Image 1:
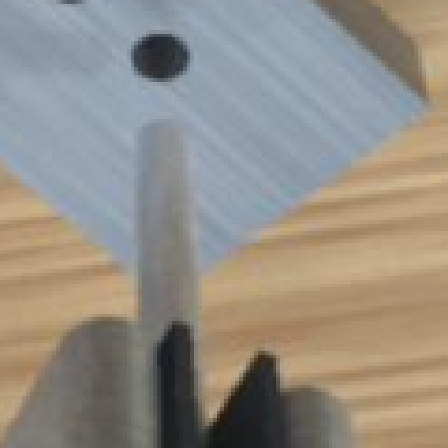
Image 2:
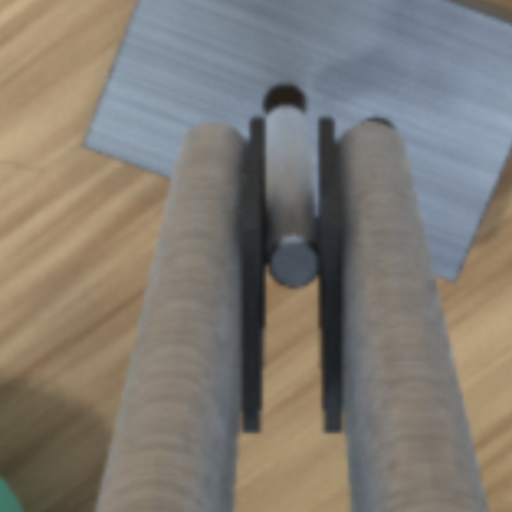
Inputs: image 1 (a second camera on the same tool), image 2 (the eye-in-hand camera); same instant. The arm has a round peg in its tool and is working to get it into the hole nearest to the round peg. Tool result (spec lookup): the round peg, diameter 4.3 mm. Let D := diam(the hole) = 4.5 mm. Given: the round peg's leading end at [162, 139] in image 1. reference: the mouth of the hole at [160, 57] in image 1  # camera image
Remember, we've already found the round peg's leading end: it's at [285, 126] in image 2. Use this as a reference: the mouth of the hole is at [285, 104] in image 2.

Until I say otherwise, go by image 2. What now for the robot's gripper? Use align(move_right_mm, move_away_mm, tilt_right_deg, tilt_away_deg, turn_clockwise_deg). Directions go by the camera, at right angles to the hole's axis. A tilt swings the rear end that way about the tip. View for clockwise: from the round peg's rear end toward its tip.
align(0.1, 0.1, 0, 0, 0)
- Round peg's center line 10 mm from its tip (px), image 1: [166, 251]
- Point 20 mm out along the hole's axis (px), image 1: [167, 273]
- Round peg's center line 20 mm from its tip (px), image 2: [290, 193]
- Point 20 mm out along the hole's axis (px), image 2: [288, 165]
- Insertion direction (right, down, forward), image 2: [-0.02, -0.17, 0.99]
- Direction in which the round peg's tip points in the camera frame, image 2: [-0.02, -0.17, 0.99]
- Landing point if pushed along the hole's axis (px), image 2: [284, 103]
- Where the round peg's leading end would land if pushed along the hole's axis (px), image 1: [160, 58]
